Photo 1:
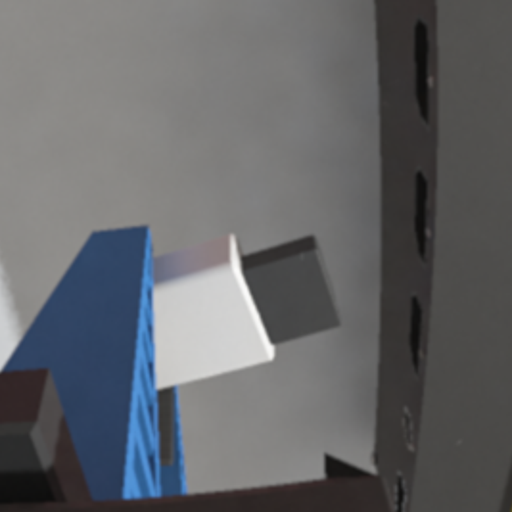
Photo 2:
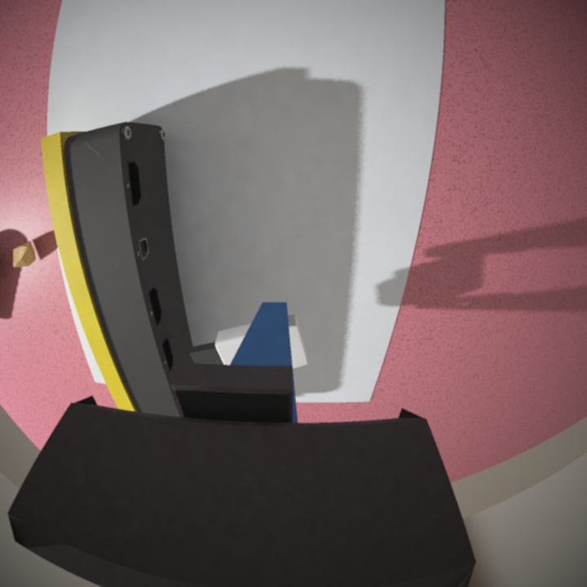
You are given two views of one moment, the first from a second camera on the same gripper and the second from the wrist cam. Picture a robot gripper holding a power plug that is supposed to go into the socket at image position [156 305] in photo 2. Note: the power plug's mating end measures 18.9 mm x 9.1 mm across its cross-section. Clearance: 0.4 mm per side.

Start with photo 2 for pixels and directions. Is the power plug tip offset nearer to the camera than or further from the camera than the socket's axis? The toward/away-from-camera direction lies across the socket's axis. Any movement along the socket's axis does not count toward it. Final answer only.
further
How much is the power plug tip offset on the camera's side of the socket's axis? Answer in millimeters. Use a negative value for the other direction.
-5.0
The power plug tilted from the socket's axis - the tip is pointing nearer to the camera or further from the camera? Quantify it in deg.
further, 7.1 deg
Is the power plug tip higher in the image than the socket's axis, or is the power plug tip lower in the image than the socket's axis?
lower
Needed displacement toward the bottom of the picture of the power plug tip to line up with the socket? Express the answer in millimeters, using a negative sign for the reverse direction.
-29.1
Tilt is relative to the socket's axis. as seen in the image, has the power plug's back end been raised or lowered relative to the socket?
it's been raised.
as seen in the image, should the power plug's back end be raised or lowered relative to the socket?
it should be lowered.
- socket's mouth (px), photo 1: (415, 332)
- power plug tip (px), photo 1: (327, 275)
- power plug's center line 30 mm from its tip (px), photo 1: (185, 316)
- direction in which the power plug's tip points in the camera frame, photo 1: [0.93, -0.30, -0.22]
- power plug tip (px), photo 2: (198, 362)
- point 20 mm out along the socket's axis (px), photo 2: (191, 305)
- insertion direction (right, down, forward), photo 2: [-1.00, 0.02, -0.04]
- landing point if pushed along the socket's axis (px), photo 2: (160, 361)
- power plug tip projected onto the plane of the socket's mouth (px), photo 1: (435, 264)
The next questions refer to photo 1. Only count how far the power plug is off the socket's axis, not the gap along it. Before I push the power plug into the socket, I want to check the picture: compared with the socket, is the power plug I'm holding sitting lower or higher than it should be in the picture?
higher
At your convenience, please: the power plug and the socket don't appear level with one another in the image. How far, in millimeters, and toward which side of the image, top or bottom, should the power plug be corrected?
Toward the bottom, 14.1 mm
